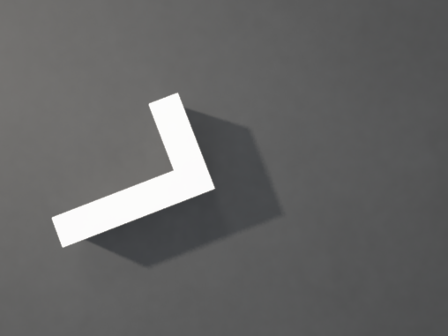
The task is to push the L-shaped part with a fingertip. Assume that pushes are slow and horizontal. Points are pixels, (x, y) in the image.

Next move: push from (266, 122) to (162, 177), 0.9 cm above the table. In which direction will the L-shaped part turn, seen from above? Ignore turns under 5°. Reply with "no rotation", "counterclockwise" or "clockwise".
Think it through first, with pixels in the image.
In the image, it goes mostly left.
The center of mass is at (151, 181).
The push's line passes through the center of mass.
Pushing left, through the center of mass, slides it with almost no turn.
Answer: no rotation
